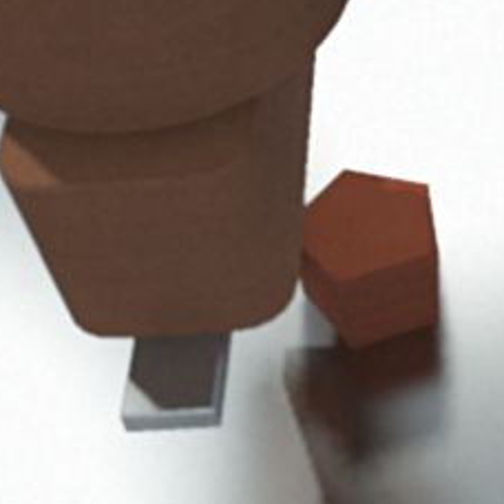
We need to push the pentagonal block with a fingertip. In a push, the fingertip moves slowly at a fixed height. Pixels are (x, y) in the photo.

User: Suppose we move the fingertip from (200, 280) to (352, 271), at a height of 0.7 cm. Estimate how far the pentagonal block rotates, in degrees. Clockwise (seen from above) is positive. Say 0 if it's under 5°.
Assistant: 0
